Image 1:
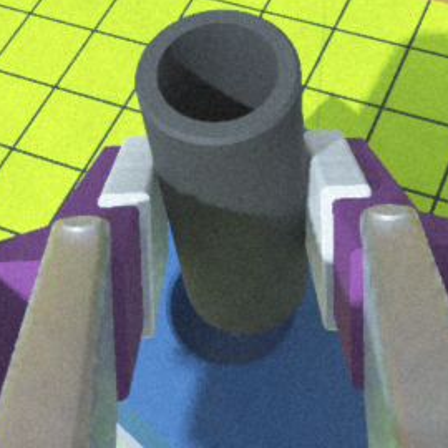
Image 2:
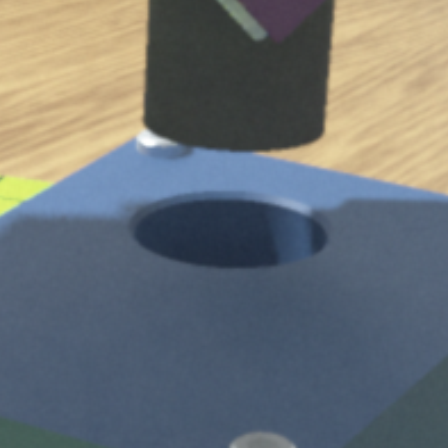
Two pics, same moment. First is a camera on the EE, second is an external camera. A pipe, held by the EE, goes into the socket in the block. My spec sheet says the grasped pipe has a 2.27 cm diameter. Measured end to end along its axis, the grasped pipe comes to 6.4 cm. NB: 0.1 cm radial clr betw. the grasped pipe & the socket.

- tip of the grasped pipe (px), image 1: [246, 275]
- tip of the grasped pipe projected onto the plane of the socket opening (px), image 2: [229, 236]
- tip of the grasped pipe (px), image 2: [233, 125]
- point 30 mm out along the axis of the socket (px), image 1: [230, 235]
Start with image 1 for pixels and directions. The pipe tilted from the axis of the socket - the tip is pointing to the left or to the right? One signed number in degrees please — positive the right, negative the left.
+3
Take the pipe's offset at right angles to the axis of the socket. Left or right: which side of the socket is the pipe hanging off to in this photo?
right
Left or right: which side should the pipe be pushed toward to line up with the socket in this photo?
left
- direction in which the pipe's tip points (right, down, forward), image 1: [0.03, 0.60, 0.80]
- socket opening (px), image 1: [233, 301]
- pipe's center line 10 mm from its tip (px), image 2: [238, 45]
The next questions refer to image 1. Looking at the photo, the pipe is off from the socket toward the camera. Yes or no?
Yes
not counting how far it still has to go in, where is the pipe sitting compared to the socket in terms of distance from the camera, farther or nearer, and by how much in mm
nearer, 1 mm
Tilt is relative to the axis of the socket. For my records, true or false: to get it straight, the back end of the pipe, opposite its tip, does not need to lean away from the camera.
True
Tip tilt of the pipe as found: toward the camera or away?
As found, the tip is tilted 2° toward the camera.
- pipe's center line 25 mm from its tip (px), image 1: [237, 209]
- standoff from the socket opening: 15 mm
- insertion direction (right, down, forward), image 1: [-0.03, 0.57, 0.82]
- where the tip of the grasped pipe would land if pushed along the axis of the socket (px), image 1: [247, 305]
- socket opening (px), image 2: [230, 228]
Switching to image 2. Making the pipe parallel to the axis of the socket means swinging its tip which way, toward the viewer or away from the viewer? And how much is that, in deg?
4 degrees away
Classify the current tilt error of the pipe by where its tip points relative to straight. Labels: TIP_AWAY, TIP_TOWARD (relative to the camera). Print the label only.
TIP_TOWARD
